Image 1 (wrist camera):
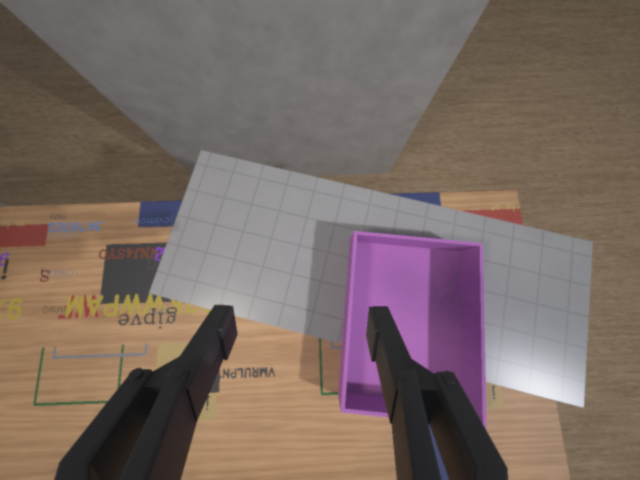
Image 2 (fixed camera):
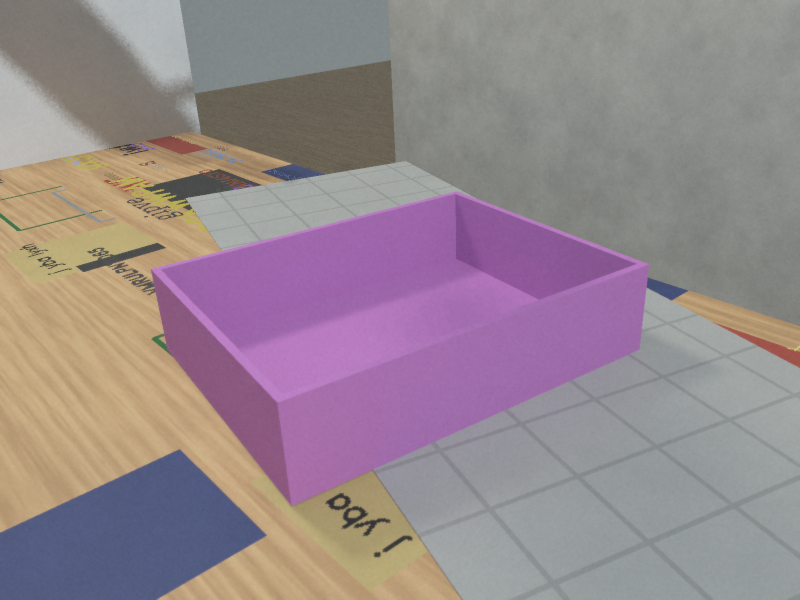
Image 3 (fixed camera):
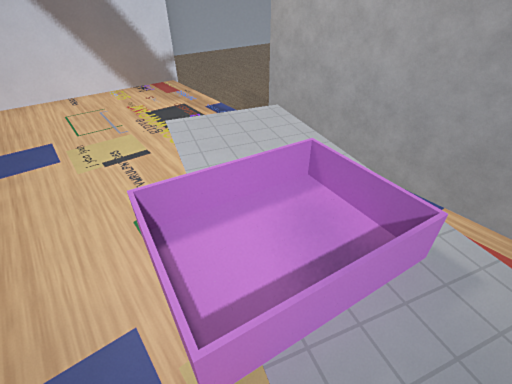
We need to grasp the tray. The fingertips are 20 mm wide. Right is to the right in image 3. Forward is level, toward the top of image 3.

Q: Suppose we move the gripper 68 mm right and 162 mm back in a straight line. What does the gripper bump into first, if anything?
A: Nothing
